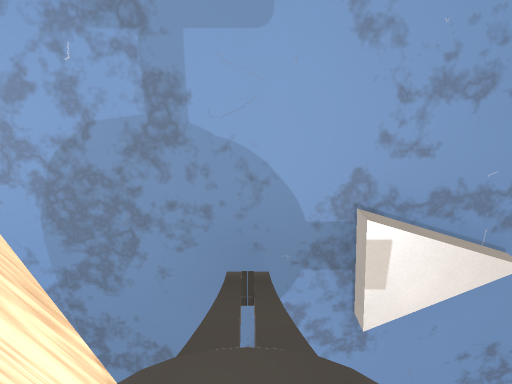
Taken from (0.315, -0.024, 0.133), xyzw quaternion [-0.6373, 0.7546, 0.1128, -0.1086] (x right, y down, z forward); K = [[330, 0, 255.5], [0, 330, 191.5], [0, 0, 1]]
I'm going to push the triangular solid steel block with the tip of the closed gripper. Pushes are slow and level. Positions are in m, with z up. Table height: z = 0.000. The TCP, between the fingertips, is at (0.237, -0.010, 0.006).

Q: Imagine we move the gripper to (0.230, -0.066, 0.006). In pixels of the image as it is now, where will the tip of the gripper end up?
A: (376, 268)

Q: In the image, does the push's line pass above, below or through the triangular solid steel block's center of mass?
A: Through it

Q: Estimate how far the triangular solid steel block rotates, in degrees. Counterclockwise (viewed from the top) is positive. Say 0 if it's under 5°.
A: 0

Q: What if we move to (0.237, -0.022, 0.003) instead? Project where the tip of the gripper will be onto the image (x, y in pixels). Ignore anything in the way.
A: (276, 266)
